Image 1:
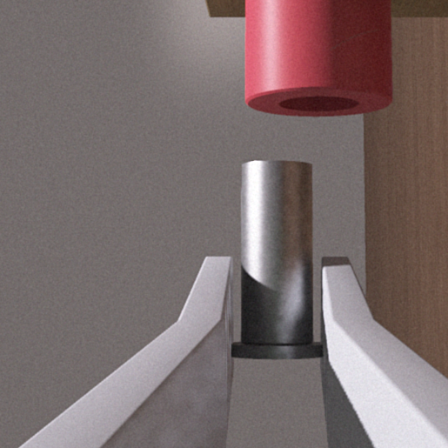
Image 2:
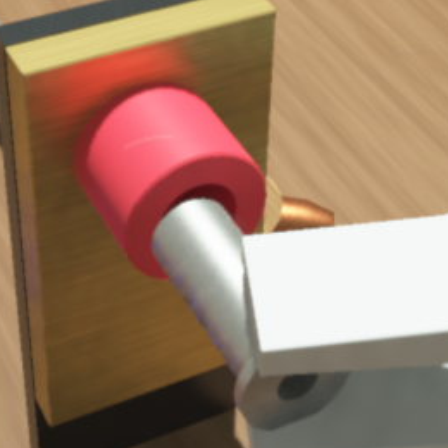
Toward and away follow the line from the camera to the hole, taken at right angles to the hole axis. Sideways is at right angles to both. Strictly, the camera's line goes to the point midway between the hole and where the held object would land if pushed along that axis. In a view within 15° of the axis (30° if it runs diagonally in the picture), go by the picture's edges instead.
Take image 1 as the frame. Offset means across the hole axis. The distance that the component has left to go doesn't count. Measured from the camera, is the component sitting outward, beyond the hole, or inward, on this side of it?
Outward

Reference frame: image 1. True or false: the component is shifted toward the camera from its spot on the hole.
False

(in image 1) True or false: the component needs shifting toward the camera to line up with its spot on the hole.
True

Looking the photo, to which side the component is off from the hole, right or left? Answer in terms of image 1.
Left
